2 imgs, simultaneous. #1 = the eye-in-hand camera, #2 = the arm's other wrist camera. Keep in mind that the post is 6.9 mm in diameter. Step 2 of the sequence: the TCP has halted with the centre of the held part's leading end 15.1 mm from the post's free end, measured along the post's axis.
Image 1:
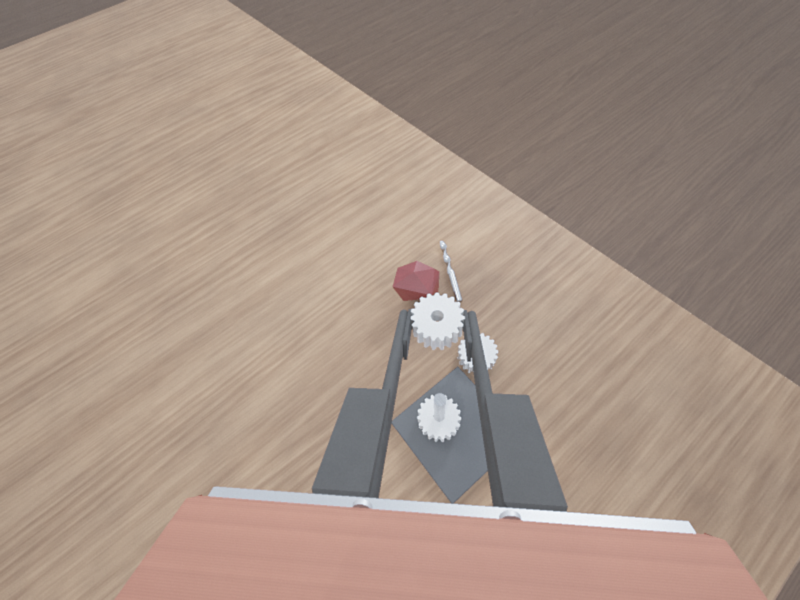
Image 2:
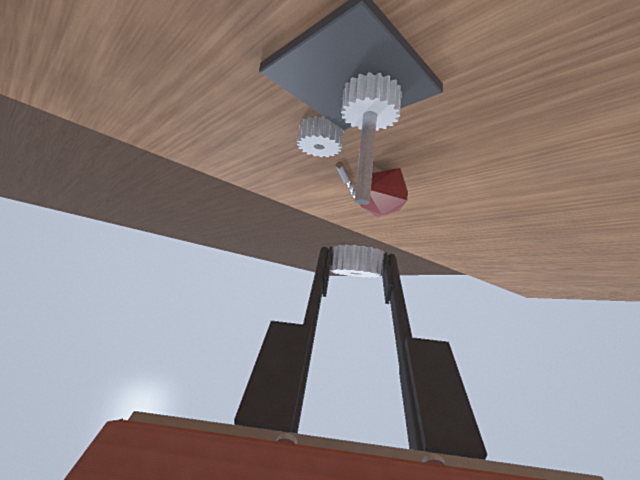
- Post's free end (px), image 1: (439, 399)
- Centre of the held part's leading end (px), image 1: (437, 326)
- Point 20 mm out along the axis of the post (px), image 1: (440, 389)
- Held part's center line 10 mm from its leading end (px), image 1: (437, 318)
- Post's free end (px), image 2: (362, 202)
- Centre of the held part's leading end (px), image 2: (358, 250)
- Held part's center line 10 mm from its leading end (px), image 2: (356, 268)
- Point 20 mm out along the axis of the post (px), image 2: (358, 244)
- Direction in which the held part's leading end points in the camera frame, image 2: [0.11, -0.97, 0.20]
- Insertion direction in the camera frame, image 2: [0.11, -0.97, 0.22]
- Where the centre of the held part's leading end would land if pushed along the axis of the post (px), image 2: (360, 224)
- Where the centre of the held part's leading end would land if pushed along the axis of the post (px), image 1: (437, 337)
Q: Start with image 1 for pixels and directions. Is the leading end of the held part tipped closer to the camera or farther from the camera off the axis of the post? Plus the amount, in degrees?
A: Closer, 0.9°
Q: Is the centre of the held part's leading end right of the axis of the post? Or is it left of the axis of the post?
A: Left
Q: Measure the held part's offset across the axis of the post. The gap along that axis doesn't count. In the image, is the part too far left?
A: Yes
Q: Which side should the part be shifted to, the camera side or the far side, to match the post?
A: The camera side, 36.6 mm.
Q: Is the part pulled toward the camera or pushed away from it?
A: pushed
